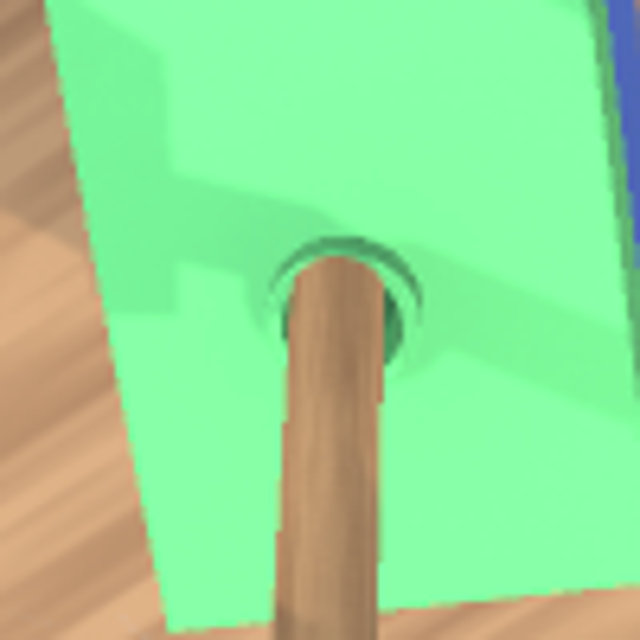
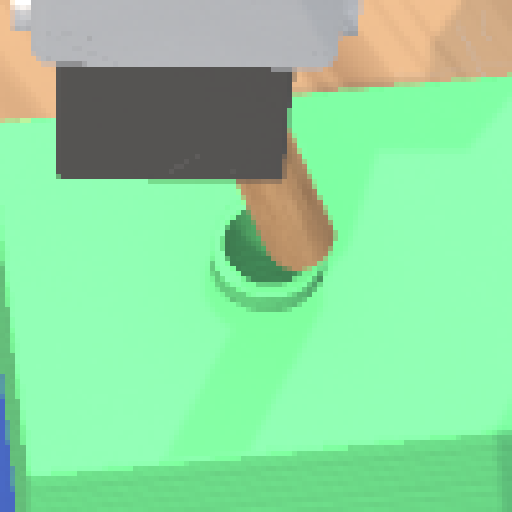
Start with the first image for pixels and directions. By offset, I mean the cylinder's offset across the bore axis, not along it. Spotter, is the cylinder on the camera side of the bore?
Yes

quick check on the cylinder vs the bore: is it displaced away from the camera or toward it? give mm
toward the camera, 3.0 mm

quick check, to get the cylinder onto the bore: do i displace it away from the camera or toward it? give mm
away from the camera, 3.0 mm

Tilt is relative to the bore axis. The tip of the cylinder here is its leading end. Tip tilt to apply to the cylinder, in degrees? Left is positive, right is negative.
-5°

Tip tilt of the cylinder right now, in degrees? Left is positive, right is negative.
+5°

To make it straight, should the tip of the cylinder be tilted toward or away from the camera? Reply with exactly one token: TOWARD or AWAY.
AWAY

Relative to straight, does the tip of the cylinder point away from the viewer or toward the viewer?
toward
